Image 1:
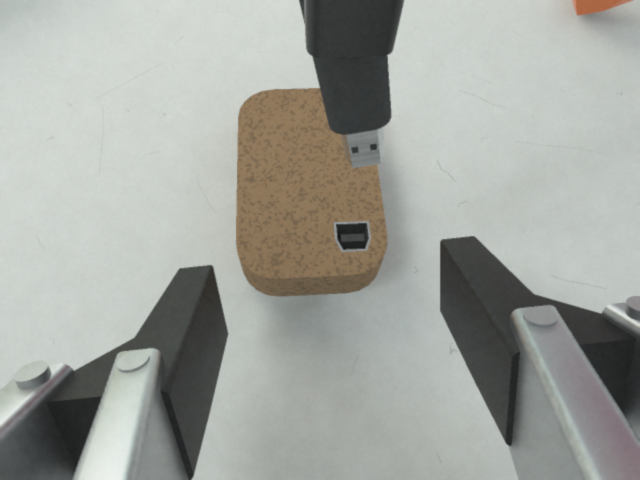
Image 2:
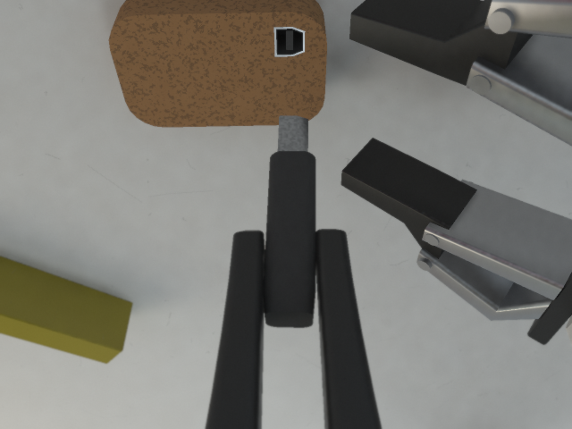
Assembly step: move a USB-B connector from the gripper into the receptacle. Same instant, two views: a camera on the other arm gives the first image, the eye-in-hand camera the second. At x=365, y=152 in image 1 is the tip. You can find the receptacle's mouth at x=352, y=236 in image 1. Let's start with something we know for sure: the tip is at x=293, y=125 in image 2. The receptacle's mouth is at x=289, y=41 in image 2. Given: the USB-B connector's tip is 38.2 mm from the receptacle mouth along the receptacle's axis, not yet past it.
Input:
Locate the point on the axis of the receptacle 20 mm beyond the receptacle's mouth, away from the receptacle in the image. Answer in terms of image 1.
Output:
x=360, y=197

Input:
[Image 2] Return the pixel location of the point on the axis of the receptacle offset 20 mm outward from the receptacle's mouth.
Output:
x=290, y=80

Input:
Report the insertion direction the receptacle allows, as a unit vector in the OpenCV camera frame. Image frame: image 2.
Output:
[-0.01, -0.75, 0.66]

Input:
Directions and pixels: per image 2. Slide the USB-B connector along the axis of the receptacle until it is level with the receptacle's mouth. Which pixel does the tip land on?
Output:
x=291, y=44

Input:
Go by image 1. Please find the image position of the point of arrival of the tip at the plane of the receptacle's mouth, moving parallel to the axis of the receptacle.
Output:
x=349, y=238

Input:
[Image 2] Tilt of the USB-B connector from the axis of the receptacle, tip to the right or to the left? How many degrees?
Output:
right, 2°

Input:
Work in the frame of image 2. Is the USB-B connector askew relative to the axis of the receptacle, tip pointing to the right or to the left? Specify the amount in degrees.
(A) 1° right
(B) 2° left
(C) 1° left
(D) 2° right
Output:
D

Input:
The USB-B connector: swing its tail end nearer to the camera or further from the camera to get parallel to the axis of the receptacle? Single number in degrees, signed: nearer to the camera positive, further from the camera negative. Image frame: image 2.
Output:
12

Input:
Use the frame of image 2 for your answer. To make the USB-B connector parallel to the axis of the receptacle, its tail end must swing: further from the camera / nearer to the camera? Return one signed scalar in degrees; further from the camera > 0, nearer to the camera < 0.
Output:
-12

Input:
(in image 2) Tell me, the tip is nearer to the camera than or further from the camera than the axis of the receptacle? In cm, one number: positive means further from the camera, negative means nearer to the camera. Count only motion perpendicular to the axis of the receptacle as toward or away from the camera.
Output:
0.1

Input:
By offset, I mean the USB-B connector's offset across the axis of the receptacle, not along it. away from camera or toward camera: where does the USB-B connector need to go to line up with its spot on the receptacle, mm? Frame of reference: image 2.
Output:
toward camera, 1 mm
